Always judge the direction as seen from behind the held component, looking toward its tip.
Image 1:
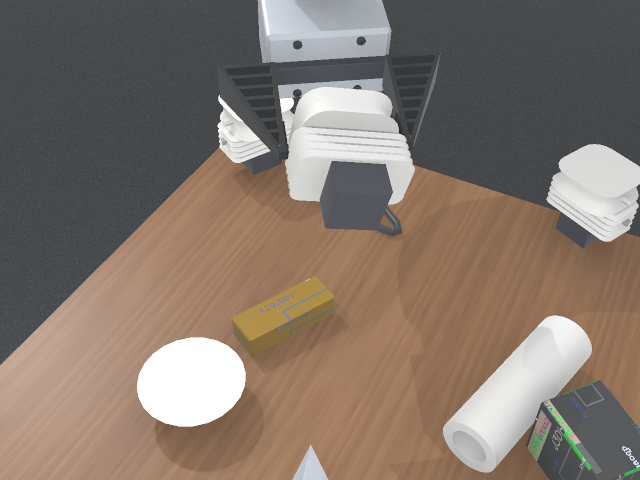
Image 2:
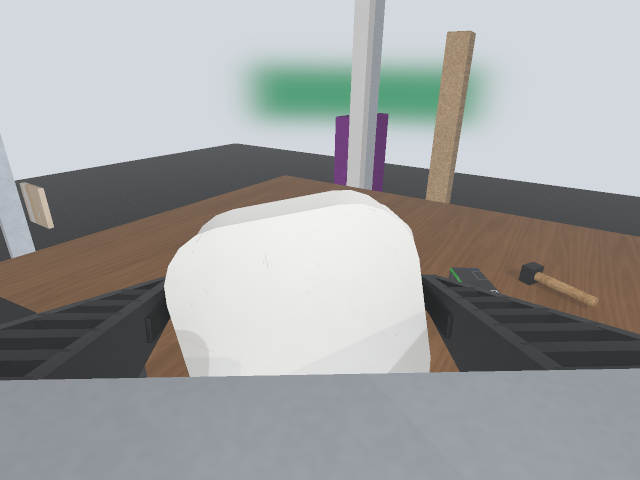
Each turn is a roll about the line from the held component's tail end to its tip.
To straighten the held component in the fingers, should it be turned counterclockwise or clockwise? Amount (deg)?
Clockwise, 11°
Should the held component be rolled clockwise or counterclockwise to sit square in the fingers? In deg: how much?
Clockwise, 11°
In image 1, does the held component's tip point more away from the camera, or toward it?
Toward
